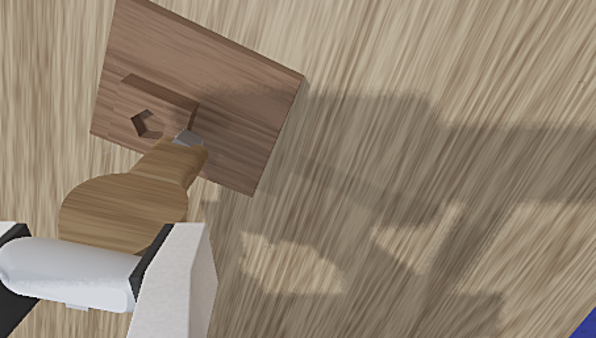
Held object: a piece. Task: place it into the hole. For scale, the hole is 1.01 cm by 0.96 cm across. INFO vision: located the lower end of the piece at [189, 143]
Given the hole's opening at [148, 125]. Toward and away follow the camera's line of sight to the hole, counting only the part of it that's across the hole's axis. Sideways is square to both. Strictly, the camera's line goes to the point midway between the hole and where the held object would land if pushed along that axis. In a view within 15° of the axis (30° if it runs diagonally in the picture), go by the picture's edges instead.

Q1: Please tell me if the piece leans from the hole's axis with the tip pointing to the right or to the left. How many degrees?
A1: Right, 1°
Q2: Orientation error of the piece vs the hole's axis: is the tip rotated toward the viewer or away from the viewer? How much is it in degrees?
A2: Away, 2°
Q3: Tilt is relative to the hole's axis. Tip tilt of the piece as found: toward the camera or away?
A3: As found, the tip is tilted 2° away from the camera.
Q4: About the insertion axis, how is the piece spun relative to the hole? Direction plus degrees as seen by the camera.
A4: CCW 10°
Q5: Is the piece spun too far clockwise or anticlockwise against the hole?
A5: anticlockwise
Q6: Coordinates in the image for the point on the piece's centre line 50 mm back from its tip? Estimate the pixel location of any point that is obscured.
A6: [115, 234]
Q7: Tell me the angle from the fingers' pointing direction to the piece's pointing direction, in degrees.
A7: 0°
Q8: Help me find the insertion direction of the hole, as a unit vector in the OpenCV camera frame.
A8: [-0.04, -0.56, 0.83]
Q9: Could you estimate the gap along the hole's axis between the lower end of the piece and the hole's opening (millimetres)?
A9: 0.4 mm
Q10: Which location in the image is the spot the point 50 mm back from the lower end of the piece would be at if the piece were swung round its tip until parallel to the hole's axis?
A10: [116, 242]
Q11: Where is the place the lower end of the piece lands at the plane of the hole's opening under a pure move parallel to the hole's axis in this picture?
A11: [189, 143]
